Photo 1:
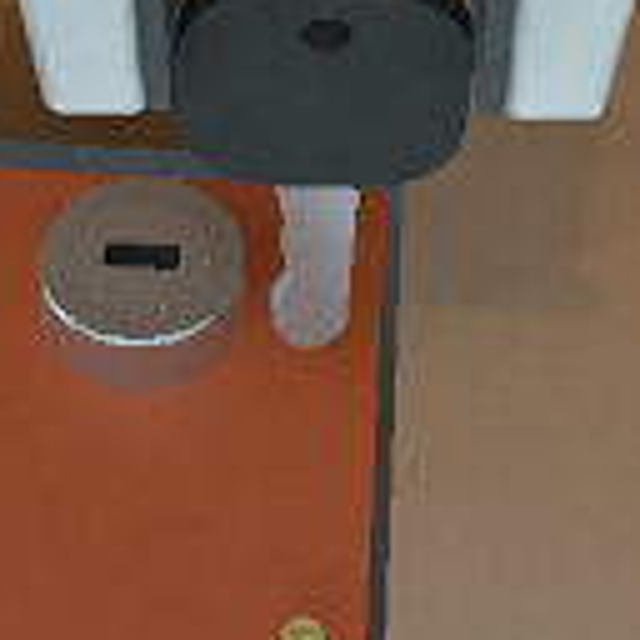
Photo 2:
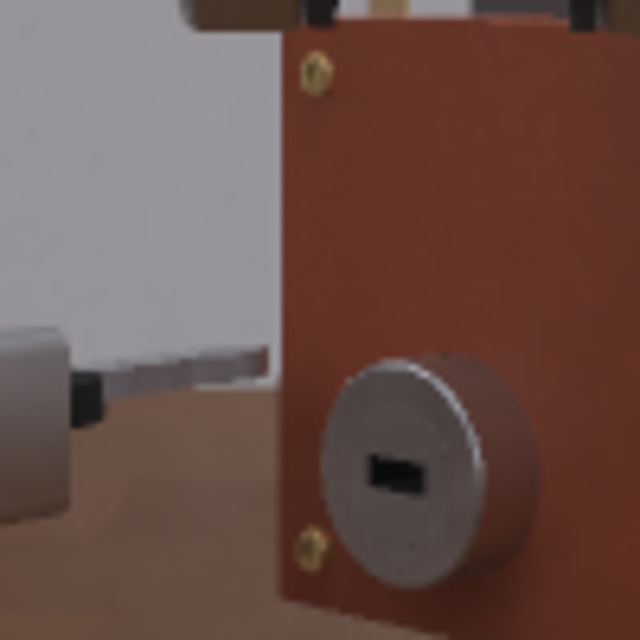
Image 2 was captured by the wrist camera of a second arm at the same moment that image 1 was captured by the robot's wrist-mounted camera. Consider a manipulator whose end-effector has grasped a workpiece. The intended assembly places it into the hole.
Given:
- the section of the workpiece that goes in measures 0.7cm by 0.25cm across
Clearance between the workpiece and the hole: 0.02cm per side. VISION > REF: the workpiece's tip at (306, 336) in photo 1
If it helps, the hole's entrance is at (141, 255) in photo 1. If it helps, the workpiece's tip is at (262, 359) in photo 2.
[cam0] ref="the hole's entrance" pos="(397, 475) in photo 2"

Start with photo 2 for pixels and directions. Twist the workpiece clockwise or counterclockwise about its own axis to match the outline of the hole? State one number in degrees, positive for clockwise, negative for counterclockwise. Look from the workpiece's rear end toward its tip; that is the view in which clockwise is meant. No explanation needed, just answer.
+3
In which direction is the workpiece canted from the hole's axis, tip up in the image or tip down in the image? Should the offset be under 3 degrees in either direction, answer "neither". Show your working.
Tip at (262, 359)
20 mm back along its center line: (92, 383)
If it were straight, that would be at (95, 380)
The difference has a component of 2.1 px down in the image
At about 11.56 px/mm, that's 2.1 / 11.56 = 0.2 mm
Its rear end leans asin(0.2 / 20) = 1° that way, so its tip points up in the image
Final answer: neither
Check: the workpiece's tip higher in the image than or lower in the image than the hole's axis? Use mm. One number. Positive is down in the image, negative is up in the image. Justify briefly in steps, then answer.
Tip at (262, 359), hole at (397, 475)
Gap along the axis ≈ 1.1 mm
Pushed straight in, it lands at (271, 358)
Its miss has a component of 135.4 px up in the image
Scale that way ≈ 11.17 px/mm
Offset = 135.4 / 11.17 = 12.1 mm
Final answer: -12.1
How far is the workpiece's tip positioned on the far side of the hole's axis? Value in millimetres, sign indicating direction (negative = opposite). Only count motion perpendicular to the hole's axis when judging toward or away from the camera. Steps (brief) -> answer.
Photo 2: tip at (262, 359), hole at (397, 475)
Photo 1: tip at (306, 336), hole at (141, 255)
Let g be the gap along the axis, d the offset away from photo 2's camera, and s the offset downward in photo 2
s ≈ -12.1 mm
In photo 2 it looks 10.5 mm out along the axis: 0.7 g + 0.71 d + 0.02 s = 10.5
In photo 1 it looks 14.7 mm across the axis (right is positive): 1.0 d - 0.06 s = 14.7
Solving: g = 1.2 mm, d = 14.0 mm
Final answer: +14.0
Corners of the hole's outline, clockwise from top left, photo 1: (105, 241), (181, 246), (178, 270), (101, 265)
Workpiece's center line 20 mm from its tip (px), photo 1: (315, 201)
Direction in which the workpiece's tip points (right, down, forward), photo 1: [-0.03, 0.68, 0.73]
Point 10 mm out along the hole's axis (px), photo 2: (316, 490)
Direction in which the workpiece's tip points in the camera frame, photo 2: [0.71, 0.01, 0.71]
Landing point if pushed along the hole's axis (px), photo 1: (306, 343)
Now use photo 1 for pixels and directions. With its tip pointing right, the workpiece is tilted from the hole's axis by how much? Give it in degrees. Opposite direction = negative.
-1
